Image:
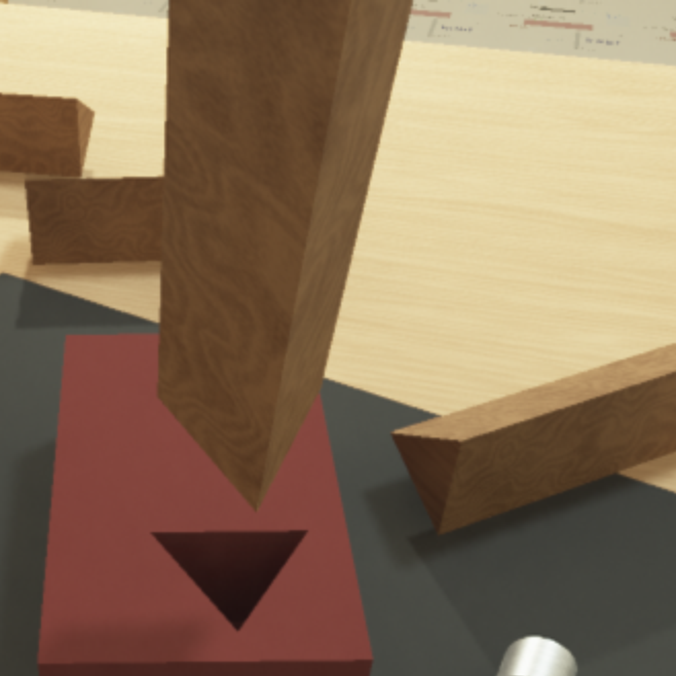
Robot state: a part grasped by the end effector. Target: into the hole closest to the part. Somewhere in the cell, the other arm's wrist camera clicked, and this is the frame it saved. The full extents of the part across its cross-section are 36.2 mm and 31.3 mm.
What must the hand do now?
Tilt the part's rear end 3 degrees to the left and 16 degrees further from the camera, pivoting on its bottom. Twist it 4 degrees clockwise, as seen from its rear end. Move the part 7.4 mm further from the camera. Then slide it straight in.
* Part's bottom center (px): (244, 430)
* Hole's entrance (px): (232, 562)
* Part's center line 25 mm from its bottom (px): (256, 352)
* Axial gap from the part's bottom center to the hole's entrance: 46.2 mm
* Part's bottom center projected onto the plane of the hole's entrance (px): (234, 583)
